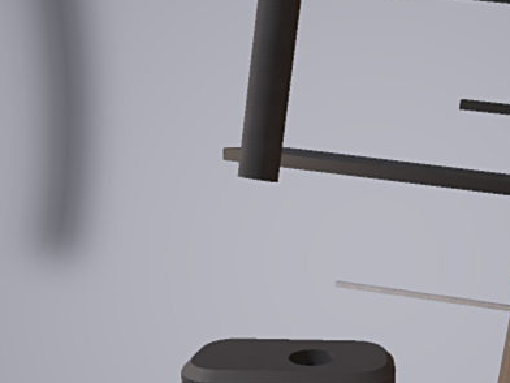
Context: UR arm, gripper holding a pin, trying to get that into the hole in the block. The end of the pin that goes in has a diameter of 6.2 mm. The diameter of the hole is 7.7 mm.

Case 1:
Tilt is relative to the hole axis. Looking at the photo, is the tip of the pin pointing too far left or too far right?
It's pointing too far left.

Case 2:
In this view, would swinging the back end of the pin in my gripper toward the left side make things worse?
No
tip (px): (257, 179)
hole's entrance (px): (311, 357)
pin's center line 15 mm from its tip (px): (270, 79)
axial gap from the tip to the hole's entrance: 29 mm
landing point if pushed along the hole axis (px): (259, 356)
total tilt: 8°
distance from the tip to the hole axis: 9 mm
